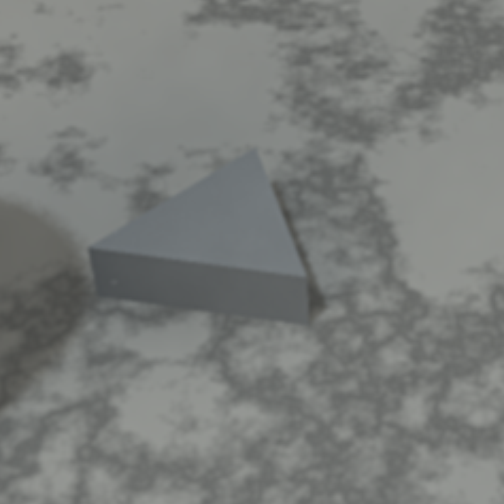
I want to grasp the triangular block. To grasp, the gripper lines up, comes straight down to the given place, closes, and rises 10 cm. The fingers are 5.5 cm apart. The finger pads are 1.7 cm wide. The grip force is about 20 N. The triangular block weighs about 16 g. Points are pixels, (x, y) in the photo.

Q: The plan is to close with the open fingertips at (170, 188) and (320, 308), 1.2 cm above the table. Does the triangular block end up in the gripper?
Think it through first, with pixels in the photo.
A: Way in: clear.
The fingers overlap it by 0.4 cm from their tips.
Width at the pads: 4.2 cm
Once gripped, the pads press on it head-on.
Weight: about 16 g
Center of mass: (220, 245), 0.6 cm horizontally from the middle of where it's gripped
The pads can hold that.
Answer: Yes.
